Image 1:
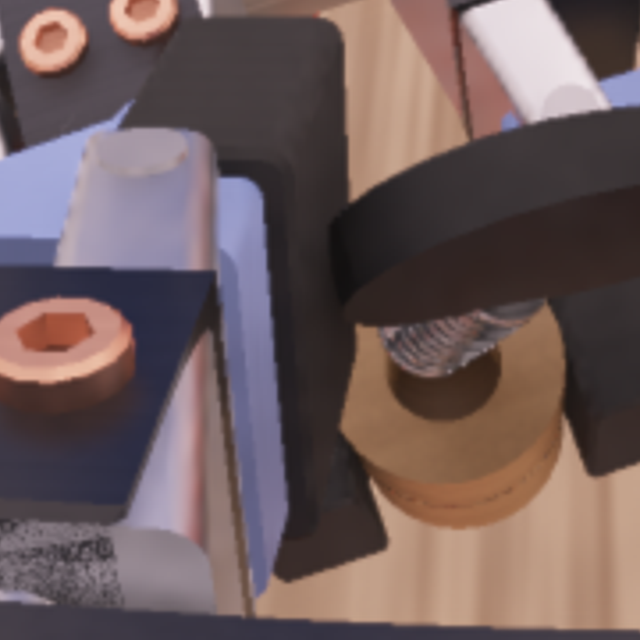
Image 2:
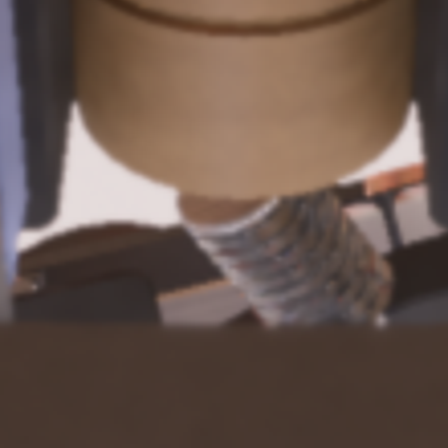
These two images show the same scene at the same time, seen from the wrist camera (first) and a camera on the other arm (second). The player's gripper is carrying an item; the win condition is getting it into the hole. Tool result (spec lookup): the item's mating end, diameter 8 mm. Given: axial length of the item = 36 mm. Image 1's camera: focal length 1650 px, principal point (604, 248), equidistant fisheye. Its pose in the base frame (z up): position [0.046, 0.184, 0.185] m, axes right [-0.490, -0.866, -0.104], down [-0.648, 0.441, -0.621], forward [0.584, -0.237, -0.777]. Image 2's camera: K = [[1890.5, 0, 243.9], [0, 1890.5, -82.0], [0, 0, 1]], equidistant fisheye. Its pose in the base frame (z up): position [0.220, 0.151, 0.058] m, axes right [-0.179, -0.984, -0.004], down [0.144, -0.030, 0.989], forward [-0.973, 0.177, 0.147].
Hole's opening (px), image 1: (443, 364)
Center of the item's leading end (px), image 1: (422, 328)
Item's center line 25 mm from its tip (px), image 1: (593, 205)
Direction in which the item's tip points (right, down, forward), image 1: [-0.51, 0.34, 0.79]
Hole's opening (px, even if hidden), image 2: (244, 93)
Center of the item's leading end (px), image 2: (232, 175)
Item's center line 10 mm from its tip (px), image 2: (316, 281)
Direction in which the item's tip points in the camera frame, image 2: [-0.49, -0.70, -0.52]
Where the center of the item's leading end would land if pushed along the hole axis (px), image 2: (232, 116)
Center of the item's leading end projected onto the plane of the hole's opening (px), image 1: (426, 342)
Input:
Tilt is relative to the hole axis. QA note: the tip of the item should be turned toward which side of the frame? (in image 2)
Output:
Right
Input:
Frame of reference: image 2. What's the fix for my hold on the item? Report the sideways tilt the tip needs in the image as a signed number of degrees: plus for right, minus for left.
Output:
29.3°
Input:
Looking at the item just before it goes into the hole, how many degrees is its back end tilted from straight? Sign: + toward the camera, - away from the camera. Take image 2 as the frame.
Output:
-5.8°
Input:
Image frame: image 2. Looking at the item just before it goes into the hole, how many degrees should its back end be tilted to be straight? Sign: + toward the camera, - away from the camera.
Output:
+5.8°
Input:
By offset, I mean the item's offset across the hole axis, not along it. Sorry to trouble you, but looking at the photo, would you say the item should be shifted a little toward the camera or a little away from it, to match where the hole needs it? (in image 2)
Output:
away
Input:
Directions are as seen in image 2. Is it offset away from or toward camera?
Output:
Toward
